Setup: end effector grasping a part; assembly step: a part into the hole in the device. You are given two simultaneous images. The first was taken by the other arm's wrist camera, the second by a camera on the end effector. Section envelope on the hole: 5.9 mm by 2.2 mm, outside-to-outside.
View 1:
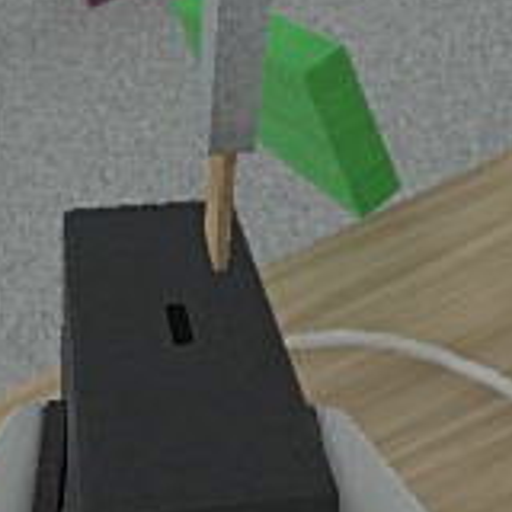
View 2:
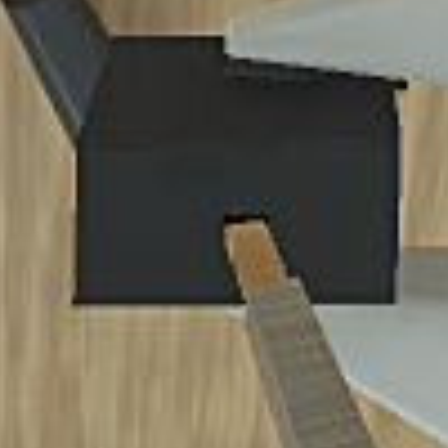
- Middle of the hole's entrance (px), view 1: (179, 323)
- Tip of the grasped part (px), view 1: (215, 248)
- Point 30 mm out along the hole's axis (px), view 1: (182, 33)
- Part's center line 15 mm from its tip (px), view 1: (225, 128)
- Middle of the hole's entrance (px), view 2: (245, 224)
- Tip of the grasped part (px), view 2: (244, 228)
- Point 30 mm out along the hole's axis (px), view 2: (232, 389)
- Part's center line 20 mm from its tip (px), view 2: (283, 332)
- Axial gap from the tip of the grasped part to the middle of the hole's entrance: 7.4 mm
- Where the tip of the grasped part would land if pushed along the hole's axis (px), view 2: (246, 194)
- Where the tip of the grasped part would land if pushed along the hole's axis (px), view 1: (214, 320)

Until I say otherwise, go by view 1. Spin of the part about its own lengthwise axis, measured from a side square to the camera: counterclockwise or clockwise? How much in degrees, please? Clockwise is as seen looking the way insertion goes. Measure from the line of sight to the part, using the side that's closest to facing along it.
15.7° counterclockwise

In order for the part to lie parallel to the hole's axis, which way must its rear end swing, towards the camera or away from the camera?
Away

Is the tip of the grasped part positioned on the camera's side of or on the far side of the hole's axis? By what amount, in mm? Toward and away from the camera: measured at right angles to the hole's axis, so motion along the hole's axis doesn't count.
0.7 mm to the far side

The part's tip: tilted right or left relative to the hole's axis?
Left

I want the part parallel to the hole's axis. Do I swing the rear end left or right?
Left

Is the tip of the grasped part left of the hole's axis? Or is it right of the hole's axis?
Right

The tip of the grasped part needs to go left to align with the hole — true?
Yes

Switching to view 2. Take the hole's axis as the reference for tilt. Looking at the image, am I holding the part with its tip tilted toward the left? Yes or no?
Yes

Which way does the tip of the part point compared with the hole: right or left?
Left
